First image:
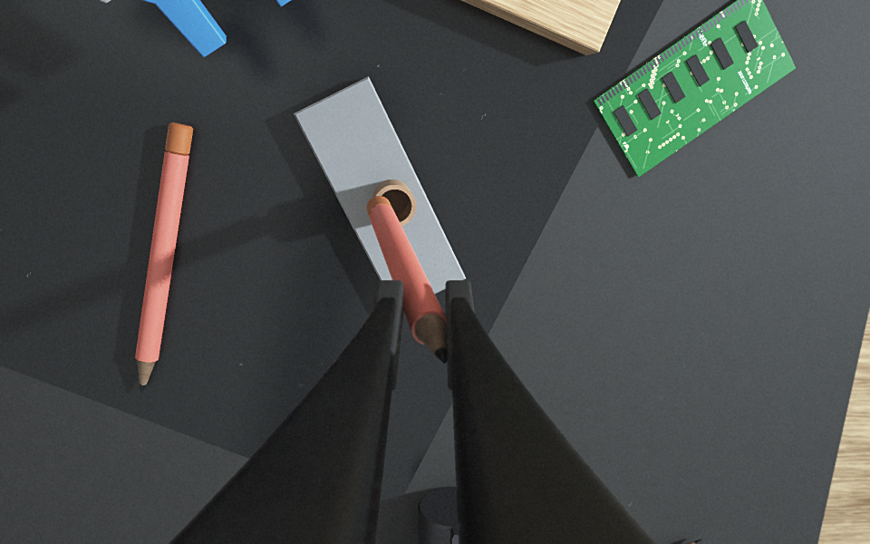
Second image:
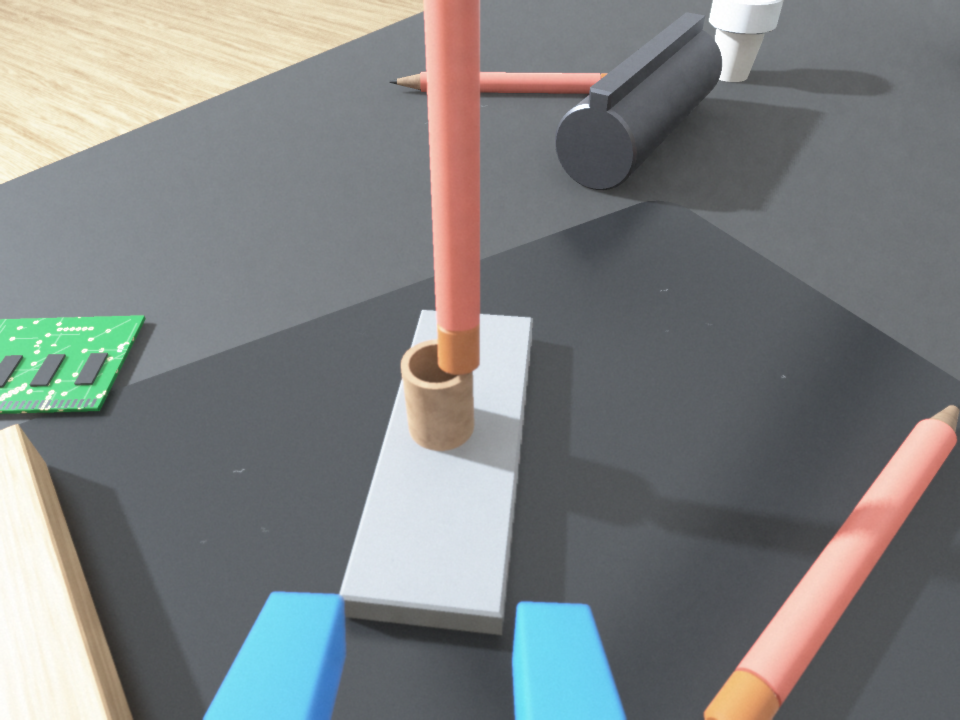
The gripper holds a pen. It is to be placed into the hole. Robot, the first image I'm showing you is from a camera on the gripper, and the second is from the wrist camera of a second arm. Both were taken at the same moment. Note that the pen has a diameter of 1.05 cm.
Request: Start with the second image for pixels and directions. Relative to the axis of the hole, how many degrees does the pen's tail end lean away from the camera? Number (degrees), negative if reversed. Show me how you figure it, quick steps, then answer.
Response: Leading end at (459, 365)
50 mm back along its center line: (455, 168)
If it were straight, that would be at (452, 187)
The difference has a component of 22.5 px away from the camera
At about 2.38 px/mm, that's 22.5 / 2.38 = 9.5 mm
Its tail end leans asin(9.5 / 50) = 11° that way, so its leading end points towards the camera
Answer: 11
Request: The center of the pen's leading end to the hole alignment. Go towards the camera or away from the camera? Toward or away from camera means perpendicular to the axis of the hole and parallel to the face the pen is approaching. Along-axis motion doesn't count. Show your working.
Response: Leading end at (459, 365), hole at (436, 363)
Gap along the axis ≈ 2.8 mm
Pushed straight in, it lands at (459, 373)
Its miss has a component of 12.0 px towards the camera
Scale that way ≈ 2.7 px/mm
Offset = 12.0 / 2.7 = 4.4 mm
Answer: Away
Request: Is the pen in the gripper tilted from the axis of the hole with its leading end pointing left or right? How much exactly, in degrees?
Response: 1° left
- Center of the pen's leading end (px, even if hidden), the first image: (378, 206)
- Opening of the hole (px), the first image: (394, 206)
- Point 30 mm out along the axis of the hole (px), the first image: (398, 216)
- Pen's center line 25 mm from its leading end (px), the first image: (386, 225)
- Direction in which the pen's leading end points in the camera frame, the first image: [-0.20, -0.38, 0.90]
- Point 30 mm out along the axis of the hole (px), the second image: (430, 268)
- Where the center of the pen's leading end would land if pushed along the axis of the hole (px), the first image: (378, 206)
